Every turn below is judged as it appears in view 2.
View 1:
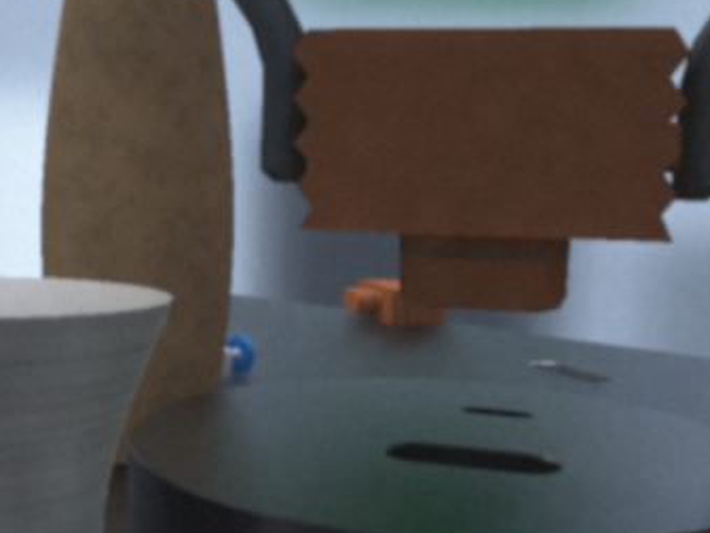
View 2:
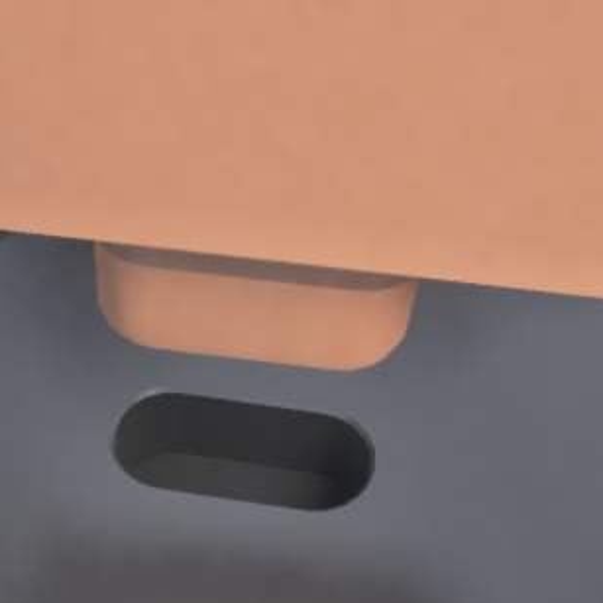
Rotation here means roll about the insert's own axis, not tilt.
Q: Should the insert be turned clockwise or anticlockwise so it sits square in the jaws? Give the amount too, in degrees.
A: Anticlockwise, 4°
